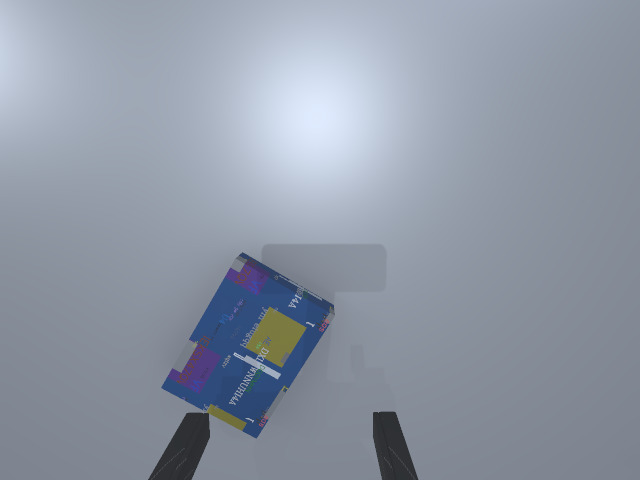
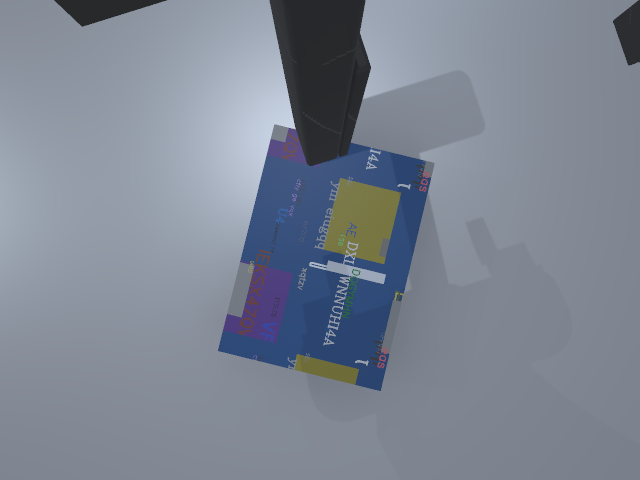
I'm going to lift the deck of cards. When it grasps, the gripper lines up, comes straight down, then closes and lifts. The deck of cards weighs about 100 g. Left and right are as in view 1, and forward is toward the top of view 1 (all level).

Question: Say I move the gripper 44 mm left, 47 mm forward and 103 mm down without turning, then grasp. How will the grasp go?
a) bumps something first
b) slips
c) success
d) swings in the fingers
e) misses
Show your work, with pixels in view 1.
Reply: Open fingertips: (185, 240) and (276, 239)
Their height above the table: 13 mm
Way in: clear.
Between the pads: nothing. They close 6 mm to the side of it.
Answer: e
